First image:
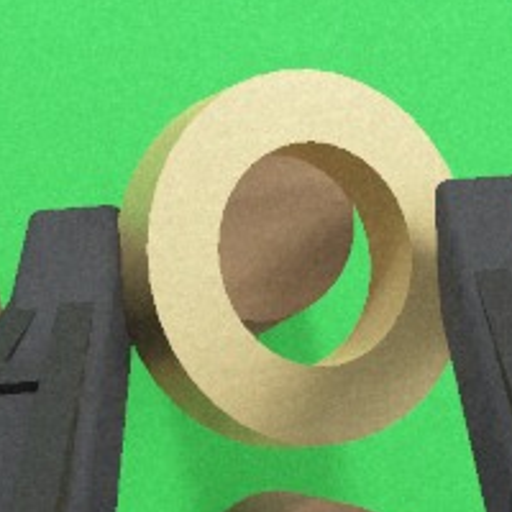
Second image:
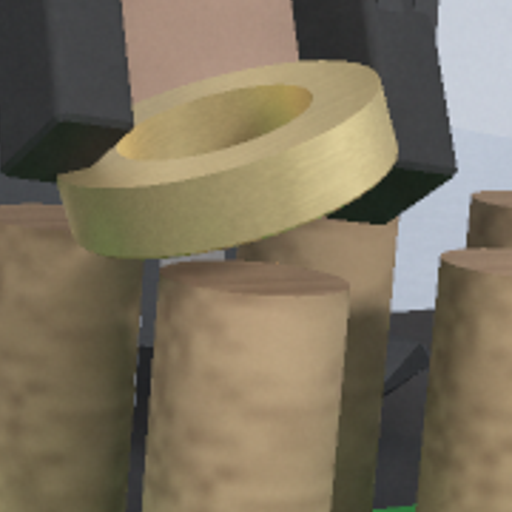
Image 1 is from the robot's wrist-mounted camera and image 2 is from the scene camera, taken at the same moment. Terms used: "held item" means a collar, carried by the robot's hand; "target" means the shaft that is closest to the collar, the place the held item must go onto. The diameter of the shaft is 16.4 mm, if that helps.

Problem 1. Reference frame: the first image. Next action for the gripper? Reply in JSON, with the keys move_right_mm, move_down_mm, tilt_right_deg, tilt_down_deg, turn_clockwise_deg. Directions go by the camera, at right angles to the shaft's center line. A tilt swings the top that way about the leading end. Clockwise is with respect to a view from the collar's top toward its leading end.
{"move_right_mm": -0.8, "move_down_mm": -3.9, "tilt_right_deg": -22, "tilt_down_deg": 2, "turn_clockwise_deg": 0}
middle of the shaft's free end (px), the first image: (260, 222)
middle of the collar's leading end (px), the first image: (278, 261)
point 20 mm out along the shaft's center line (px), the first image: (287, 191)
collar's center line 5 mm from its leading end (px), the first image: (307, 254)
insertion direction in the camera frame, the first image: [-0.16, 0.30, 0.94]
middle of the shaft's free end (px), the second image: (254, 277)
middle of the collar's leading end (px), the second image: (233, 191)
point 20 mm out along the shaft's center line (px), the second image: (273, 46)
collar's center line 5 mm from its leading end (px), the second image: (218, 139)
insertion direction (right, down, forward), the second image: [-0.05, 0.98, 0.18]
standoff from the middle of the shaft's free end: 7 mm
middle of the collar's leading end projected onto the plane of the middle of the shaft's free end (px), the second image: (227, 269)
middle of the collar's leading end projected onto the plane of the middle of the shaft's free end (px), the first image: (269, 269)
